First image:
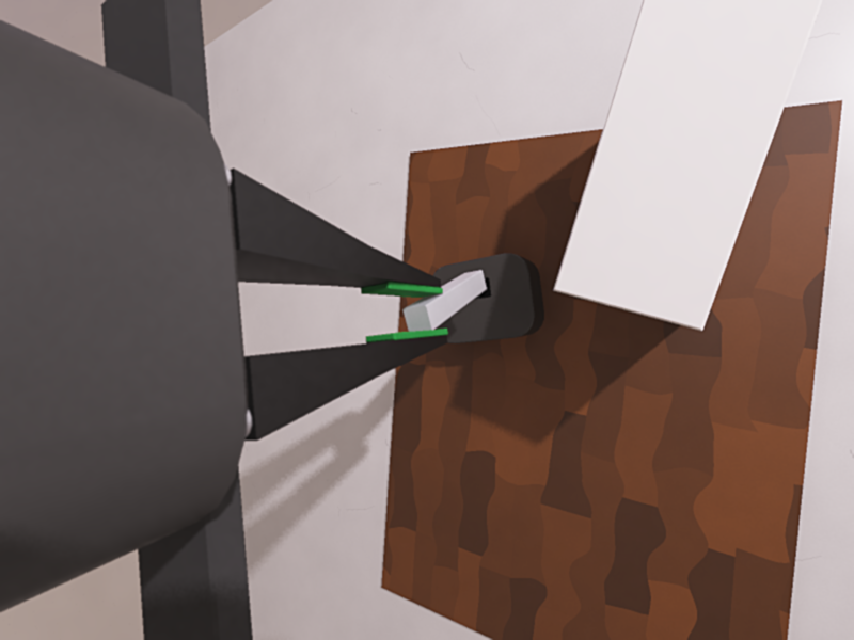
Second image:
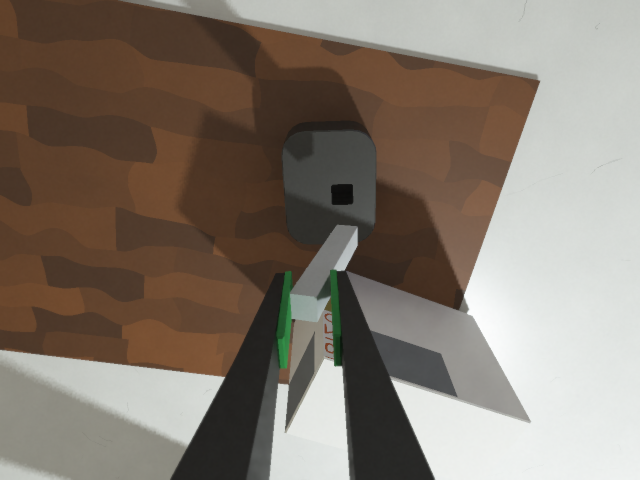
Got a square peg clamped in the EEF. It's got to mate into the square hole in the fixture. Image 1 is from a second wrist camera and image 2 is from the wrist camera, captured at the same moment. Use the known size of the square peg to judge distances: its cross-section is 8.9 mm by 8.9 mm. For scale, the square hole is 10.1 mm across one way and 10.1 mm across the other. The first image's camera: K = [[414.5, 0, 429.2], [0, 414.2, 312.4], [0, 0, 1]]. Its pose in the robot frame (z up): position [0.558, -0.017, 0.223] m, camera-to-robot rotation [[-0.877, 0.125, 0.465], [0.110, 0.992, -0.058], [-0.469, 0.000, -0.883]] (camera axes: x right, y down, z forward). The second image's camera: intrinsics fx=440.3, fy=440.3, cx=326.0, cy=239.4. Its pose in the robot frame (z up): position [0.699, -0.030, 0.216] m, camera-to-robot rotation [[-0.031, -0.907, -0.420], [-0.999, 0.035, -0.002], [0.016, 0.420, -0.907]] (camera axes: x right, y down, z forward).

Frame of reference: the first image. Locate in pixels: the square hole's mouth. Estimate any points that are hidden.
[481, 288]

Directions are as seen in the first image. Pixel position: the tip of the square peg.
[475, 281]

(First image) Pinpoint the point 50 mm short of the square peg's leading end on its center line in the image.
[425, 314]

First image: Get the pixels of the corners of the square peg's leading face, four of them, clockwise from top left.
[463, 273], [482, 270], [486, 289], [468, 292]

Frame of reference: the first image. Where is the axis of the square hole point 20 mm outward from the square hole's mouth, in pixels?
[465, 286]

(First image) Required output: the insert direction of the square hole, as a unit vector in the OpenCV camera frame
[0.47, 0.00, 0.88]

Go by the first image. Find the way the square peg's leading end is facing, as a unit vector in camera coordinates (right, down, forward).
[0.43, -0.29, 0.85]

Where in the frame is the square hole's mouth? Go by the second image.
[342, 194]

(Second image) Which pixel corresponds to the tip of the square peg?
[347, 235]

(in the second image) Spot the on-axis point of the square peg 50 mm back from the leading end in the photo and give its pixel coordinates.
[309, 297]

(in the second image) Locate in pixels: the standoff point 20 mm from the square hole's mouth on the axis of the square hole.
[344, 210]

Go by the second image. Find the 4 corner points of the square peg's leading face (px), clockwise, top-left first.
[336, 224], [357, 226], [357, 246], [336, 244]

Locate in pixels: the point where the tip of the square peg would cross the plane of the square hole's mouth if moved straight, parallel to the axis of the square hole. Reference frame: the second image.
[343, 210]

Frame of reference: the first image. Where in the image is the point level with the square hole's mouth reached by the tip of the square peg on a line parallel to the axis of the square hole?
[495, 285]

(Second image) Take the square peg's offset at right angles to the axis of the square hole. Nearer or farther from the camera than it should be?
farther

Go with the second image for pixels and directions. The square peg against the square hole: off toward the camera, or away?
away

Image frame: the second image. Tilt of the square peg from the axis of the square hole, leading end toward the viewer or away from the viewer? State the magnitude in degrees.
away, 3°

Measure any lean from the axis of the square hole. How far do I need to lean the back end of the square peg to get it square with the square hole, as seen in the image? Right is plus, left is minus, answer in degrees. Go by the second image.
17°

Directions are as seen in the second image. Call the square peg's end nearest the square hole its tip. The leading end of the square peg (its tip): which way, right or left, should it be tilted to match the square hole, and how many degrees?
Left, 17°
